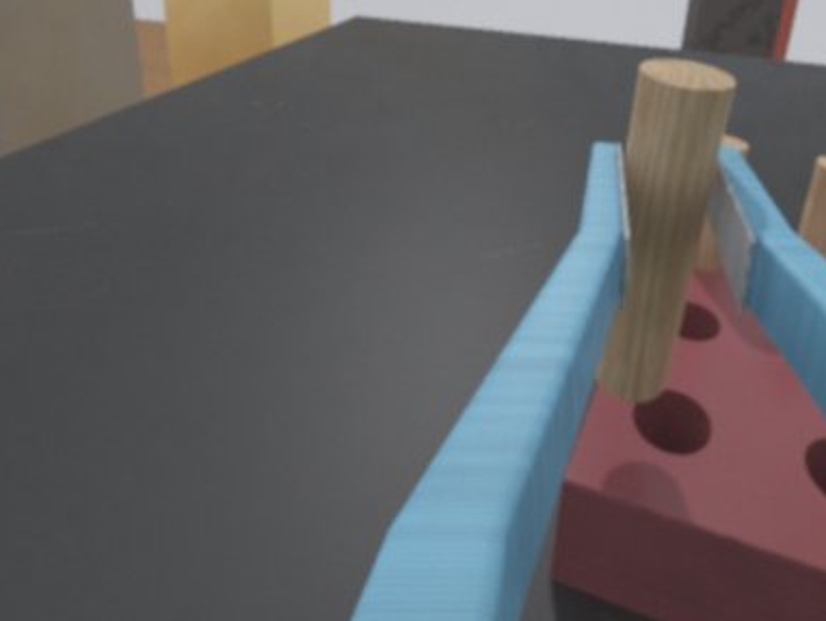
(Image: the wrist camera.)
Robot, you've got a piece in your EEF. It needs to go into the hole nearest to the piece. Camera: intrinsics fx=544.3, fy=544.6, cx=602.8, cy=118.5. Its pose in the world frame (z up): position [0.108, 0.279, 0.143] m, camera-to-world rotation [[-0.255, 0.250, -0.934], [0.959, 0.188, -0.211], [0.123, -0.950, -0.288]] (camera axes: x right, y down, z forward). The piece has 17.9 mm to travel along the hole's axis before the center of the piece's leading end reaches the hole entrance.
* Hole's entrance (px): (672, 419)
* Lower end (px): (630, 369)
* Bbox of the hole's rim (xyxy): [632, 389, 712, 455]
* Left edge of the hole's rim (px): (633, 408)
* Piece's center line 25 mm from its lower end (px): (646, 285)
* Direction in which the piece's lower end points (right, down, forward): [-0.13, 0.92, 0.37]
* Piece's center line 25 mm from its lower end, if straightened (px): (645, 279)
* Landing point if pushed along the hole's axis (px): (620, 428)

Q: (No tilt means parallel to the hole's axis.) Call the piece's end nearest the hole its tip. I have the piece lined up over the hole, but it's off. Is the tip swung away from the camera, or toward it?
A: Away from the camera.

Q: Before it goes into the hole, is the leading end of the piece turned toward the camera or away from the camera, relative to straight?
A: away

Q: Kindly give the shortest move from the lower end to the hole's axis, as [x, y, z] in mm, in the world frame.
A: [-7.6, 12.0, 0.0]

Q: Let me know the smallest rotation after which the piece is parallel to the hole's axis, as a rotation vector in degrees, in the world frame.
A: [1, -5, 0]

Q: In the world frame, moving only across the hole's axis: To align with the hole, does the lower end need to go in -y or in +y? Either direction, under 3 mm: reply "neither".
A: +y

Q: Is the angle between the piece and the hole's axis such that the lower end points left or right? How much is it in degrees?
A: 1 degree left

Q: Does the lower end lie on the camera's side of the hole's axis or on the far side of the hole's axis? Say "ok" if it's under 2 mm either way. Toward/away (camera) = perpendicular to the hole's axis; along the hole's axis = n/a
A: Camera's side

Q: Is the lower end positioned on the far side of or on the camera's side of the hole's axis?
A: Camera's side
